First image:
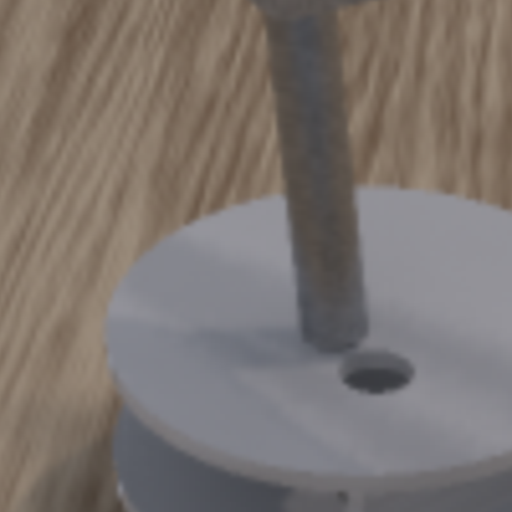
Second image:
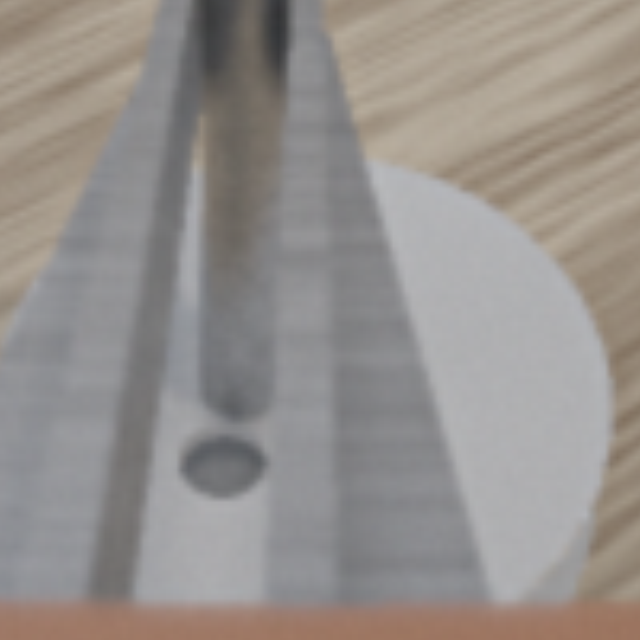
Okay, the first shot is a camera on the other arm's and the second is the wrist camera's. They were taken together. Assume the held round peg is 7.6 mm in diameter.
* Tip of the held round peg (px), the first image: (336, 339)
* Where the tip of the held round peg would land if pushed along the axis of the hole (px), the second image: (240, 398)
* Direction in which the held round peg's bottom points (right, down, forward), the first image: [0.11, 0.83, 0.55]
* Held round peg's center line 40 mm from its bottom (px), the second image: (246, 73)
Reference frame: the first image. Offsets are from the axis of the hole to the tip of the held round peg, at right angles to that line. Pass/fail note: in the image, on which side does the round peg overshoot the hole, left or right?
Left
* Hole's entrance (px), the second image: (223, 460)
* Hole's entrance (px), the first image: (376, 371)
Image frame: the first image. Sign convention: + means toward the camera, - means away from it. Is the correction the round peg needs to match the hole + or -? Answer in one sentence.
The correction is +.
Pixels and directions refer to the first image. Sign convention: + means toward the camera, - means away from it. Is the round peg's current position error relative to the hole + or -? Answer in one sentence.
The error is -.
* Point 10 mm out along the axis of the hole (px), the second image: (219, 404)
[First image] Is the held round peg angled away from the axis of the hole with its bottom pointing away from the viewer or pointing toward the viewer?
Toward
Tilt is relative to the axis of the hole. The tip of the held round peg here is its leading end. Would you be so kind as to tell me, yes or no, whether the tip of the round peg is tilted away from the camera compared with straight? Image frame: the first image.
No
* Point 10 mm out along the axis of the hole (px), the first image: (377, 294)
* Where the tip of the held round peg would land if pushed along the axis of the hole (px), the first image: (336, 344)
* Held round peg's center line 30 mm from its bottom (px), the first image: (307, 81)
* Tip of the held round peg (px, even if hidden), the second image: (239, 395)
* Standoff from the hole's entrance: 0.6 mm
